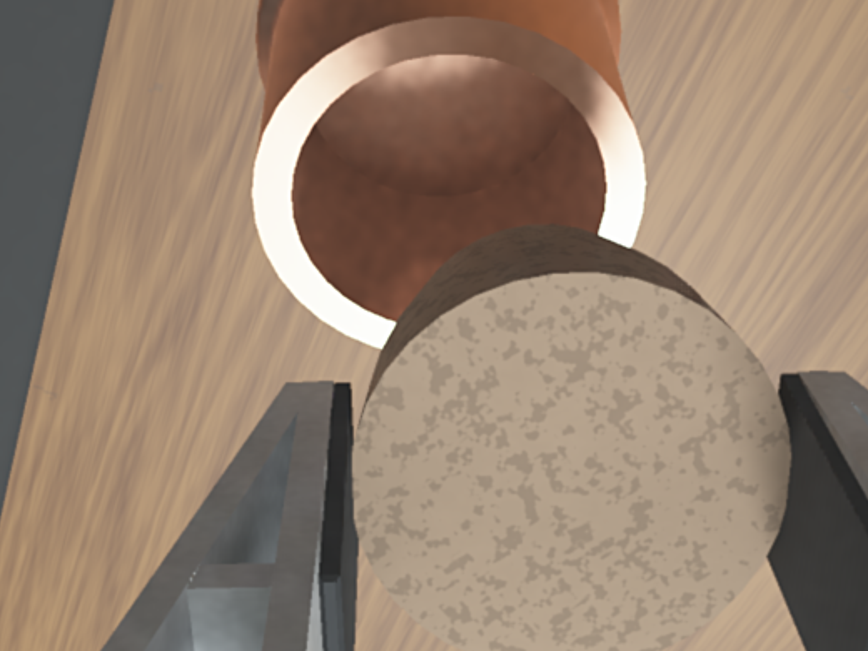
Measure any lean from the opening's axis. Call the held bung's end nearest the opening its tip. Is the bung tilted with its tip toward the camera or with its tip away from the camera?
It's tilted 18° with its tip away from the camera.
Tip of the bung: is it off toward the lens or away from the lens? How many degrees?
Away from the lens, 18°
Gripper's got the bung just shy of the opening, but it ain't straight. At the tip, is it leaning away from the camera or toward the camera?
Away
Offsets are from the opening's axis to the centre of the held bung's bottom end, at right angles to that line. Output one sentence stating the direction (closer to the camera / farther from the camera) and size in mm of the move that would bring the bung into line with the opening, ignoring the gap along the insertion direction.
Move it 6.9 mm closer to the camera.
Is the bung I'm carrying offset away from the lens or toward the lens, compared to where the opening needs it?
It's offset away from the lens.
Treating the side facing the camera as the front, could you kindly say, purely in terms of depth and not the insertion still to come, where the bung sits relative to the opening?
Behind it
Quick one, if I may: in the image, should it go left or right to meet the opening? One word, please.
left
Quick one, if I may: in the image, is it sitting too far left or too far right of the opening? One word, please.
right
